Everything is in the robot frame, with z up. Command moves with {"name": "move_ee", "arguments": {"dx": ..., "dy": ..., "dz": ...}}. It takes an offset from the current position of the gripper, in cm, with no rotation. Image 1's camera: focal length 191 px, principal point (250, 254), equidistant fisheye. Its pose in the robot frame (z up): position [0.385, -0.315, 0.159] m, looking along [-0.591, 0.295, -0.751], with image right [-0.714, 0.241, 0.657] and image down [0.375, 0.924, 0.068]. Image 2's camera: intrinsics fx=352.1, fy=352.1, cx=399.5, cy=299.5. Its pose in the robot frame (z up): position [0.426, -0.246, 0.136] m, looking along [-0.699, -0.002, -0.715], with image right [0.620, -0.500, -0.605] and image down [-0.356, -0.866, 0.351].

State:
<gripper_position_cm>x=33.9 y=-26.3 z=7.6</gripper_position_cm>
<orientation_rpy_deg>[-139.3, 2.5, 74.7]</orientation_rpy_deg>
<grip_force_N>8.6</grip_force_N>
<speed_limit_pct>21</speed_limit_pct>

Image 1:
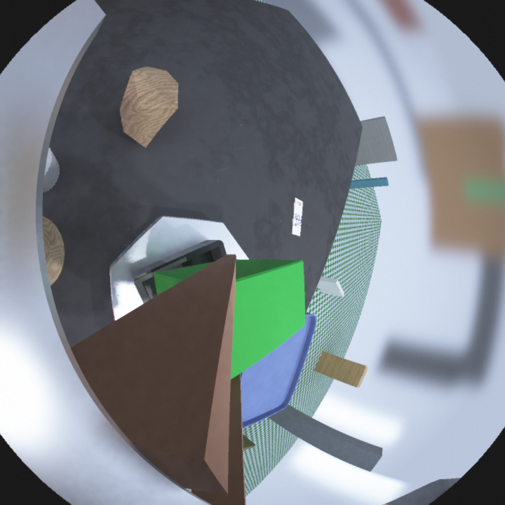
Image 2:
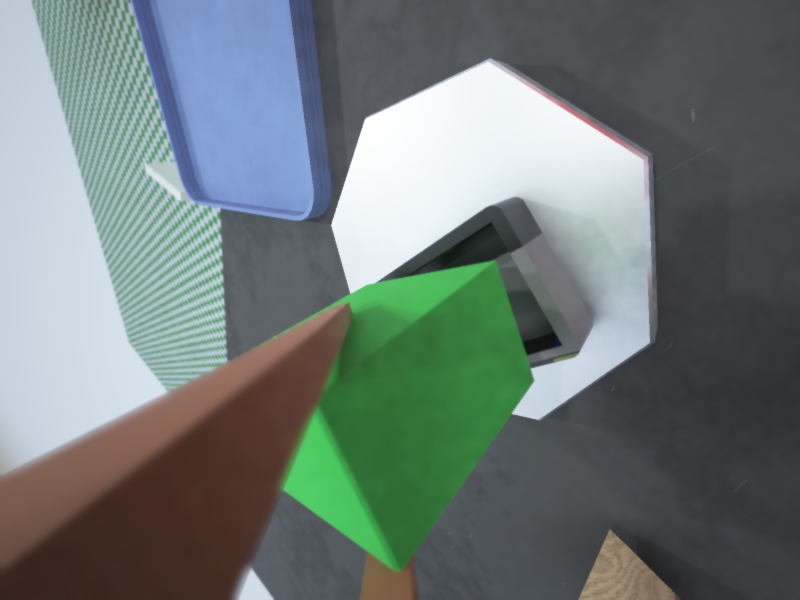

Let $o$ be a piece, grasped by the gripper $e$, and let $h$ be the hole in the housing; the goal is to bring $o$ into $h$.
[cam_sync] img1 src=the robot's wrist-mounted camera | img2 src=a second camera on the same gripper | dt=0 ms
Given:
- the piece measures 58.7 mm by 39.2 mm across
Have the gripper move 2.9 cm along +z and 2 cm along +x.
{"name": "move_ee", "arguments": {"dx": 2.0, "dy": 0.0, "dz": 2.9}}
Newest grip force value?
8.6 N
